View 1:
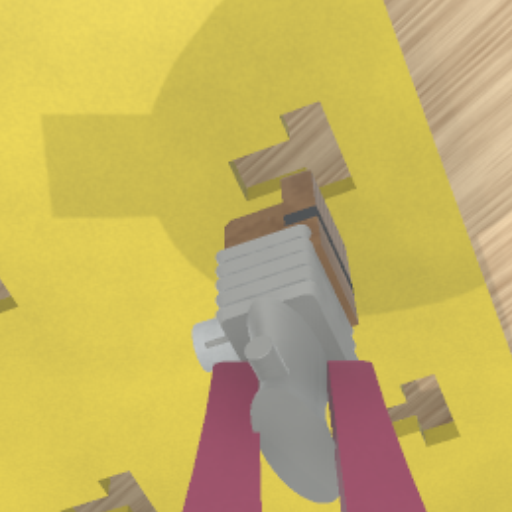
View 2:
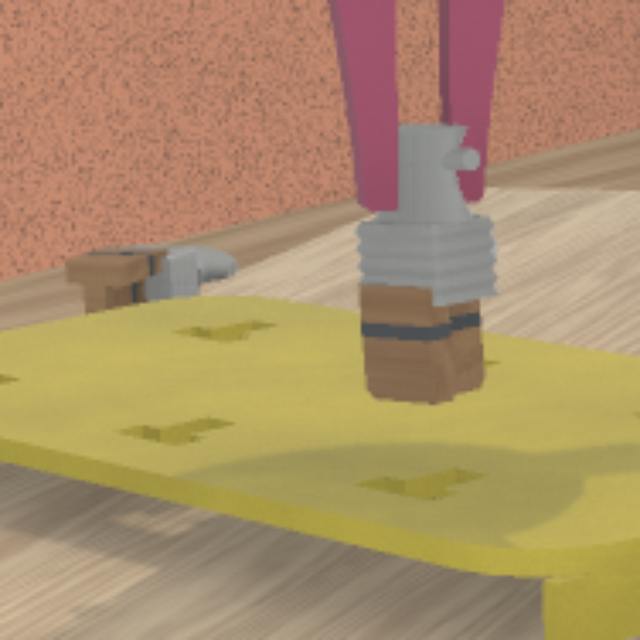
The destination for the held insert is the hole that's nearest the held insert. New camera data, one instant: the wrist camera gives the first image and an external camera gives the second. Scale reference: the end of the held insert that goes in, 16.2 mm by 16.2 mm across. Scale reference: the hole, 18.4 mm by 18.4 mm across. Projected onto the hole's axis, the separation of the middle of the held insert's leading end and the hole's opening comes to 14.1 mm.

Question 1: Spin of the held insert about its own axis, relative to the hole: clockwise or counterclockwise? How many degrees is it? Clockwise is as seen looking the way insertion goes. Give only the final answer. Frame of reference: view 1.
0°
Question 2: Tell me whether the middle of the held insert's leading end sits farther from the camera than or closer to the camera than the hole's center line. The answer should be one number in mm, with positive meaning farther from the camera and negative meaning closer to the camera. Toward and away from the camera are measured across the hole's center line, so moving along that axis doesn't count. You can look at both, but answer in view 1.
1.4
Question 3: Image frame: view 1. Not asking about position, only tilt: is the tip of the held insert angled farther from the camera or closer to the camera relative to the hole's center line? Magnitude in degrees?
Closer, 4°
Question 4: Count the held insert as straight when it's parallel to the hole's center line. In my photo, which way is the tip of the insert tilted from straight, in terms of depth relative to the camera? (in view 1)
Toward the camera
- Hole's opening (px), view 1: (287, 164)
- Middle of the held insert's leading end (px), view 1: (279, 219)
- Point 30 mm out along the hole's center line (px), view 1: (298, 272)
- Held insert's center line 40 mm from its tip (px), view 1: (296, 421)
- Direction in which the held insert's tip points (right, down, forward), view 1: [-0.05, -0.53, 0.85]
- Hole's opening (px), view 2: (432, 482)
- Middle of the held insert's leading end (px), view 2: (436, 394)
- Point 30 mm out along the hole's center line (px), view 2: (424, 302)
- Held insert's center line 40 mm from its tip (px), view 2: (418, 152)
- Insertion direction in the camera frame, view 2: [0.06, 0.98, 0.20]
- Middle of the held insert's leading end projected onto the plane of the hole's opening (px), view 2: (440, 478)
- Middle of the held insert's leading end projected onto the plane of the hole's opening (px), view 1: (275, 172)
